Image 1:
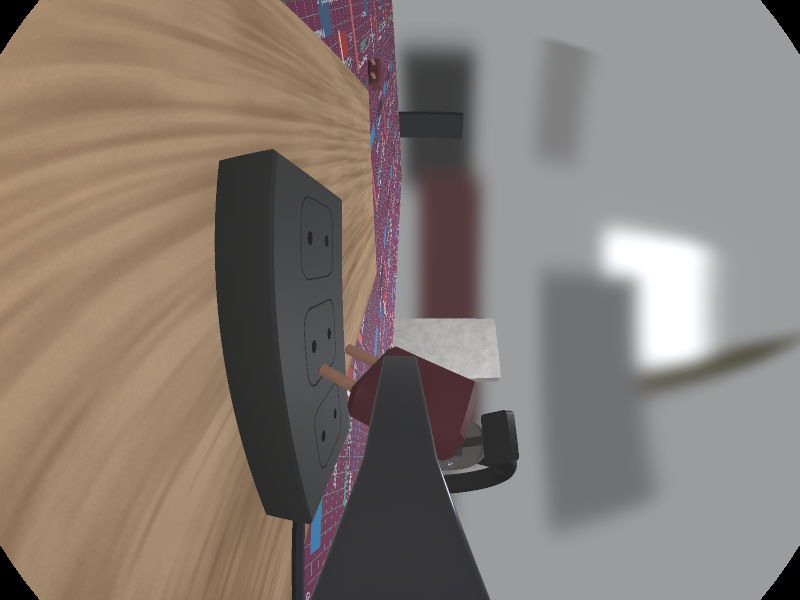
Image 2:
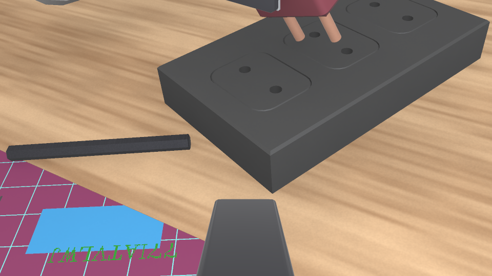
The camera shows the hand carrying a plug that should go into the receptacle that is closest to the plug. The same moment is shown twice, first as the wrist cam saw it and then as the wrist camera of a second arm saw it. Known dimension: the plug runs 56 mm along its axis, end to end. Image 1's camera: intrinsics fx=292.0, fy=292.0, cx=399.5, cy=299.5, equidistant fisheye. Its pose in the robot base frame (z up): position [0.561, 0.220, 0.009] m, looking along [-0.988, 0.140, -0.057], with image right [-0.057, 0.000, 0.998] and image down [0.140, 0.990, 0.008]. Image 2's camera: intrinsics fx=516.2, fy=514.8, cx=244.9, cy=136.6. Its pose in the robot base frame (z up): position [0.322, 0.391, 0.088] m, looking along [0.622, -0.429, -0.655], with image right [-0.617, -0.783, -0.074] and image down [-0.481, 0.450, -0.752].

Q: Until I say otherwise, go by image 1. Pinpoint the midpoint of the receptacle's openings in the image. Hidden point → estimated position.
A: (322, 339)

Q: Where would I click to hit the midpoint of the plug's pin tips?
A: (334, 357)

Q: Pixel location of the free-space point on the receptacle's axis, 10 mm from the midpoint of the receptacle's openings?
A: (346, 340)

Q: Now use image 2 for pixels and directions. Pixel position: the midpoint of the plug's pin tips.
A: (318, 39)

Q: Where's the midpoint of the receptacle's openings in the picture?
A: (330, 42)

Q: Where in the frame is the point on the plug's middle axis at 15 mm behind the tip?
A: (302, 10)

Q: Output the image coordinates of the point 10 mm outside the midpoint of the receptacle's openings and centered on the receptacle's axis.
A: (331, 21)

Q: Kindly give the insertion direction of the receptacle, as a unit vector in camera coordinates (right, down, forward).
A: [0.07, 0.75, 0.65]

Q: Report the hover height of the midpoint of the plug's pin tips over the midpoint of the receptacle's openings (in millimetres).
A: 5 mm

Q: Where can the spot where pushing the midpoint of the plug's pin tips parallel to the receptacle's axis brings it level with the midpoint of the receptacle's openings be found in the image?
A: (317, 49)

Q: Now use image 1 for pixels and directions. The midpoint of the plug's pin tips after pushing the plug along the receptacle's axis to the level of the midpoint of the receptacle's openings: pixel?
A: (323, 357)

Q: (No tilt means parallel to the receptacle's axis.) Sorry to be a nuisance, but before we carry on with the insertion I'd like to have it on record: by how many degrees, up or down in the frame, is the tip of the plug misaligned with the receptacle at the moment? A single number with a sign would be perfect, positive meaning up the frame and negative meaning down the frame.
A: +24°

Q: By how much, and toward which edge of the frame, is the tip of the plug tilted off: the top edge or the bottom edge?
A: 24° toward the top edge

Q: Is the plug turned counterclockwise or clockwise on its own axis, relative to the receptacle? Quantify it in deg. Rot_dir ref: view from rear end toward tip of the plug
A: counterclockwise, 12°

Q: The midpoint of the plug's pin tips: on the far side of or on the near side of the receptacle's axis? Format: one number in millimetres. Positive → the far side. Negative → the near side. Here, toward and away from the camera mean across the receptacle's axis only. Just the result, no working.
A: 2

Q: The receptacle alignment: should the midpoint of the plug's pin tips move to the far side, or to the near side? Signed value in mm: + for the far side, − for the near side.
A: -2

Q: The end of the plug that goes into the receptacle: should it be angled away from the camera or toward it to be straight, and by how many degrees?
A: Toward the camera, 8°

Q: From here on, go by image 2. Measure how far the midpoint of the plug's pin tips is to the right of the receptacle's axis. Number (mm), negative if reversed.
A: -5

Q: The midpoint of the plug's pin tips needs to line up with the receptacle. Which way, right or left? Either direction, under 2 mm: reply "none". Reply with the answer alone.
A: right

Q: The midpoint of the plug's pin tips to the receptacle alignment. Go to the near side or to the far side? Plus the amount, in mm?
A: far side, 5 mm

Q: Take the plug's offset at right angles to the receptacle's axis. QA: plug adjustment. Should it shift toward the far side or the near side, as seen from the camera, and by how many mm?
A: Far side, 5 mm
